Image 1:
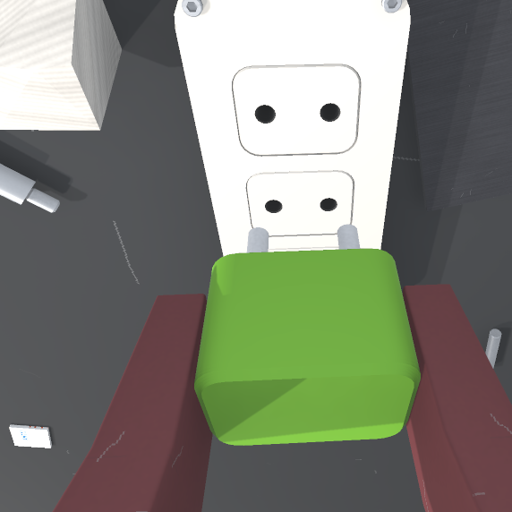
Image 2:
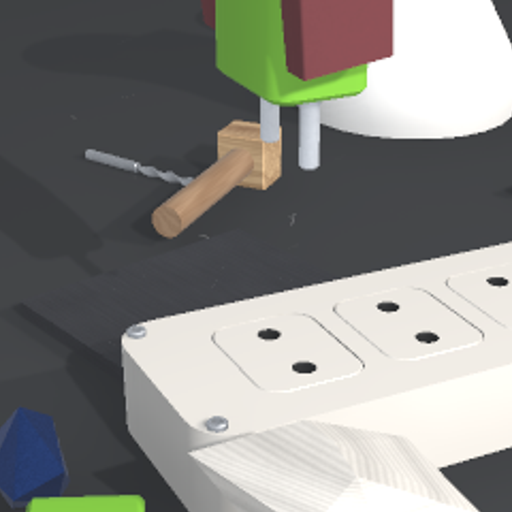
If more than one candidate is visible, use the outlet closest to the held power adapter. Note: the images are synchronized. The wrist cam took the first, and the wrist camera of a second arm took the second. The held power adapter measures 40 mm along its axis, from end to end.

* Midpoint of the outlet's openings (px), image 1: (297, 113)
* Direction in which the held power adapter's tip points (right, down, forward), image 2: [-0.01, 0.82, 0.58]
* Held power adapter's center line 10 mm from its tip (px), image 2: (289, 109)
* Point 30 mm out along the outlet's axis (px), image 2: (288, 237)
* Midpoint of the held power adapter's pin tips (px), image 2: (288, 153)
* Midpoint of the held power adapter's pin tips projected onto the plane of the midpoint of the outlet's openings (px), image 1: (298, 113)
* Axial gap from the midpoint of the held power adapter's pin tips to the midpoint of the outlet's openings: 50 mm
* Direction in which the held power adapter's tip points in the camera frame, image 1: [-0.05, -0.69, 0.72]
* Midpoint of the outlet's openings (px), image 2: (286, 350)
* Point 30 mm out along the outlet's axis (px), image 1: (299, 175)
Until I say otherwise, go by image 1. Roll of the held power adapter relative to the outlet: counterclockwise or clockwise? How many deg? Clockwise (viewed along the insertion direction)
0°
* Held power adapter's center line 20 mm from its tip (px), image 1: (305, 306)
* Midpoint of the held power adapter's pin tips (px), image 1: (303, 231)
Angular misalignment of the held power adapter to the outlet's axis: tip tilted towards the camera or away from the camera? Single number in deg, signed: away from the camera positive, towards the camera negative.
0
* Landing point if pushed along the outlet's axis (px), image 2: (286, 350)
